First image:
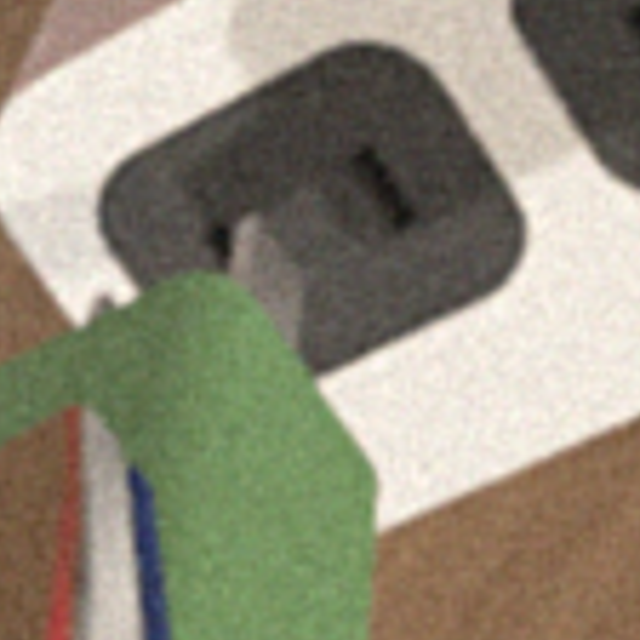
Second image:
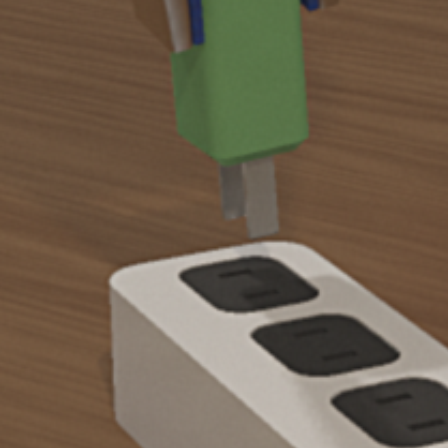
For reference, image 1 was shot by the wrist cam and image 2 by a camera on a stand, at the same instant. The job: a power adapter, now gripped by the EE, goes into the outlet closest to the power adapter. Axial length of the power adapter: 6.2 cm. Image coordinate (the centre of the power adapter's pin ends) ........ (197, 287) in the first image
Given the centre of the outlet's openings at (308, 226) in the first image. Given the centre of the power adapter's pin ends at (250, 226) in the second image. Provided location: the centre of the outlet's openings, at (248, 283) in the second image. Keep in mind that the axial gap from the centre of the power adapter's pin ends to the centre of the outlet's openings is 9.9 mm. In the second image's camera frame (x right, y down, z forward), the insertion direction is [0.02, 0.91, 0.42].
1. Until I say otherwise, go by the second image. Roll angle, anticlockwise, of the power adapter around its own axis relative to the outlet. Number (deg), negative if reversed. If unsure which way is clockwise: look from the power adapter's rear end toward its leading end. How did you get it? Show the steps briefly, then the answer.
Across its leading end, its midline runs from (236, 229) to (264, 222)
Matched to the outlet, that would run from (236, 229) to (264, 222)
So it's rolled about 0°
Answer: 0

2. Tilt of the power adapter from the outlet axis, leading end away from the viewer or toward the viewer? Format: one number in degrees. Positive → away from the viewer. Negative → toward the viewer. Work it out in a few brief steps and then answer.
If it were straight, the power adapter would be seen about 69° from end-on
It's seen about 68° from end-on
Its rear end leans 69 - 68 = 1° toward the viewer, so its leading end points away from the viewer
Answer: 1

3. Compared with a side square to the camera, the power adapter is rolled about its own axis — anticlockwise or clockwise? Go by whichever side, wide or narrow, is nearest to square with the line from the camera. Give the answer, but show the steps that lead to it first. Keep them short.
Across its leading end, its midline runs from (236, 229) to (264, 222)
Square to the camera, that would run from (235, 227) to (265, 225)
So it's rolled about 23° anticlockwise
Answer: anticlockwise

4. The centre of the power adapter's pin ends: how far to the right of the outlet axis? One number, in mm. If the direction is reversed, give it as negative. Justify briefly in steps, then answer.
Leading end at (250, 226), outlet at (248, 283)
Gap along the axis ≈ 9.9 mm
Pushed straight in, it lands at (251, 271)
Its miss has a component of 3.1 px to the right
Scale that way ≈ 4.86 px/mm
Offset = 3.1 / 4.86 = 0.6 mm
Answer: 0.6

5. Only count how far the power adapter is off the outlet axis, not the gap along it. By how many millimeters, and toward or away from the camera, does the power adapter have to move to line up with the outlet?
7.0 mm toward the camera.

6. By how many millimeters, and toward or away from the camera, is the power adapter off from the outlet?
7.0 mm away from the camera.
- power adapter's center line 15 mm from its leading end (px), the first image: (174, 404)
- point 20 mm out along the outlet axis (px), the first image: (279, 359)
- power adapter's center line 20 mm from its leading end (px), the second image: (242, 134)
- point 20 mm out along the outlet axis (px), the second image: (246, 191)
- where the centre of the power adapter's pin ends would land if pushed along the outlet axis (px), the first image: (214, 225)
